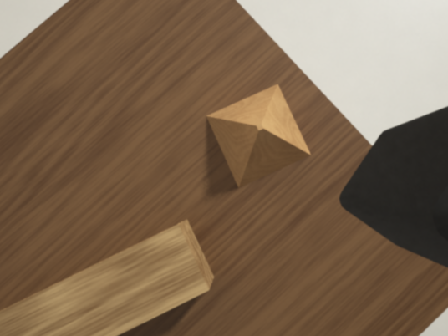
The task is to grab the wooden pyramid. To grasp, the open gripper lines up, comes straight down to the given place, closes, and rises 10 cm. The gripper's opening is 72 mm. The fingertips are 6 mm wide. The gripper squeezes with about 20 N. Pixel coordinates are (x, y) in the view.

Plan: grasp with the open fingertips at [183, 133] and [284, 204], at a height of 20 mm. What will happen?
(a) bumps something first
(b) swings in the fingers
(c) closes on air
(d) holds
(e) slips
c
